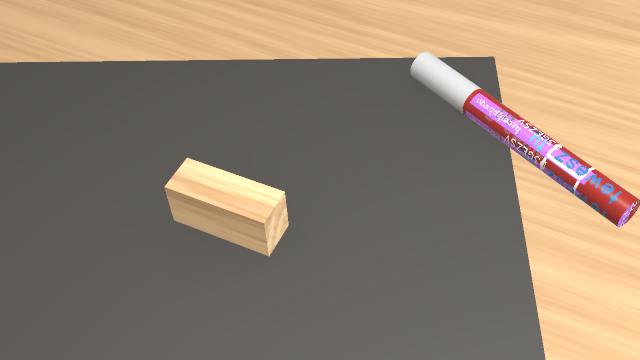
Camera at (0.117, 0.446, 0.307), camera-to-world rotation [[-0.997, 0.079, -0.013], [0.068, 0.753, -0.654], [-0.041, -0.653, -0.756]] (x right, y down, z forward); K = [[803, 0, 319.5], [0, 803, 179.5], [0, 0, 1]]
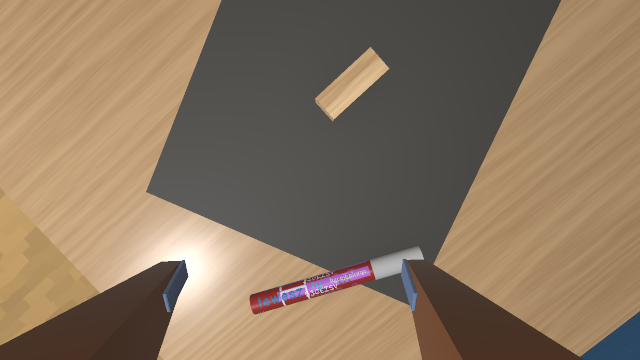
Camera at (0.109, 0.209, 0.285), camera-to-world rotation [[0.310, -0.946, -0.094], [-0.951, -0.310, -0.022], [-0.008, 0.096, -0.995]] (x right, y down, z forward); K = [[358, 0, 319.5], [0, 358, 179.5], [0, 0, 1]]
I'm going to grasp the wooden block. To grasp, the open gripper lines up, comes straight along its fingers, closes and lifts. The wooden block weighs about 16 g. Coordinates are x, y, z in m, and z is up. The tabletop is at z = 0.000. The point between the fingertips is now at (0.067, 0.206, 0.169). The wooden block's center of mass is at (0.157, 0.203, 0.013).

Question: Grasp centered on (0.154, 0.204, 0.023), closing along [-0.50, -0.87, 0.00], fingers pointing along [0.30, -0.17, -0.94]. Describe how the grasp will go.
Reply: It's held firmly, and lifts cleanly.
